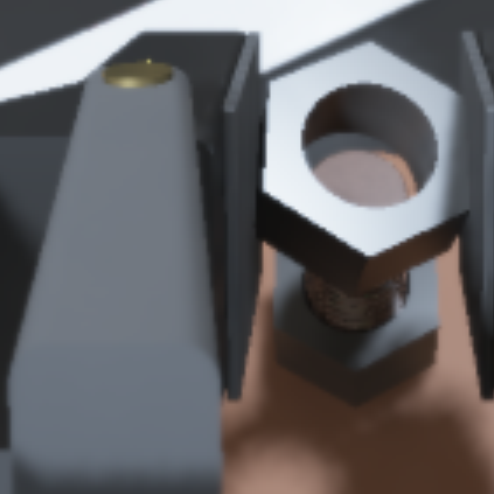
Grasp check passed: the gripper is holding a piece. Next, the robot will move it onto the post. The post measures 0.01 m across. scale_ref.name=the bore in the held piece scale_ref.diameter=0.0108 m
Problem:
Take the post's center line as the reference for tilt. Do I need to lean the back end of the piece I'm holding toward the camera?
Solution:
No.
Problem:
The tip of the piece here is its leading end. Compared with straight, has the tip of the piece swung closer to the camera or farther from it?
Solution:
farther
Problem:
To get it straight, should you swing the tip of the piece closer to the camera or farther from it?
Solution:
closer
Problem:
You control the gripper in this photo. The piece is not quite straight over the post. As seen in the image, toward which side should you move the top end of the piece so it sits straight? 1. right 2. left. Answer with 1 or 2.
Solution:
2
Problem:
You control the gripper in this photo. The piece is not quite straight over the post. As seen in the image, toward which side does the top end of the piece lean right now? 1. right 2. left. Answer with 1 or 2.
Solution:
1
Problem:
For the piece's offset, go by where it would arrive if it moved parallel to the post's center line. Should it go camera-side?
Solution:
No.
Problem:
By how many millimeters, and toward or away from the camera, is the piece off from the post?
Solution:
6.0 mm toward the camera.
